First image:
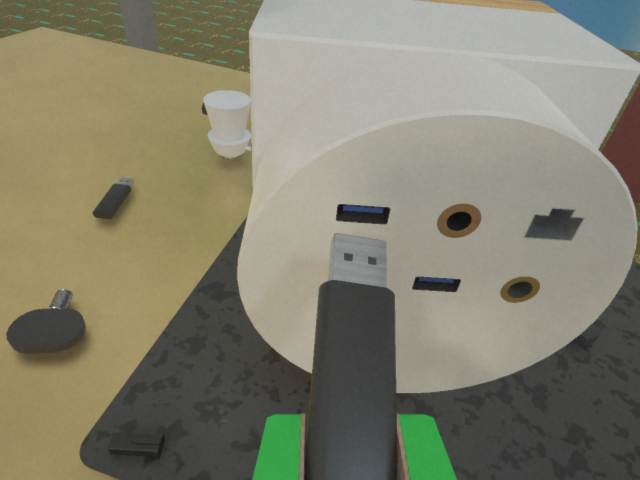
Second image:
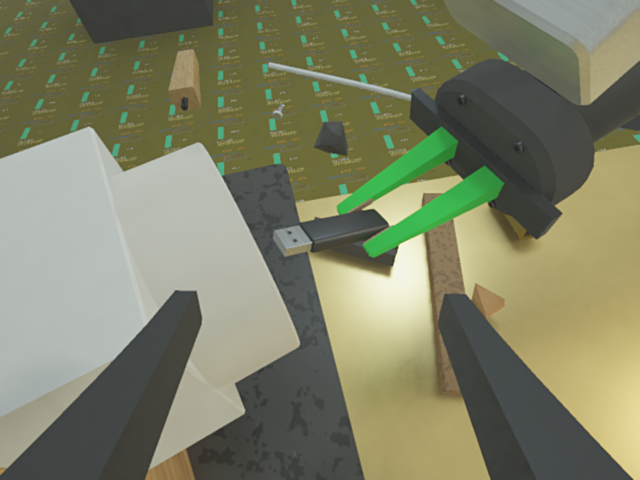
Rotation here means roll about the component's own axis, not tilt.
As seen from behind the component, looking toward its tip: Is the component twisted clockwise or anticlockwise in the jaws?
clockwise
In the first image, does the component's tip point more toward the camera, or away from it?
away
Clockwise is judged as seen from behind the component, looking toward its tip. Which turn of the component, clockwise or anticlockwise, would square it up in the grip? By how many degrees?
11.0 deg anticlockwise
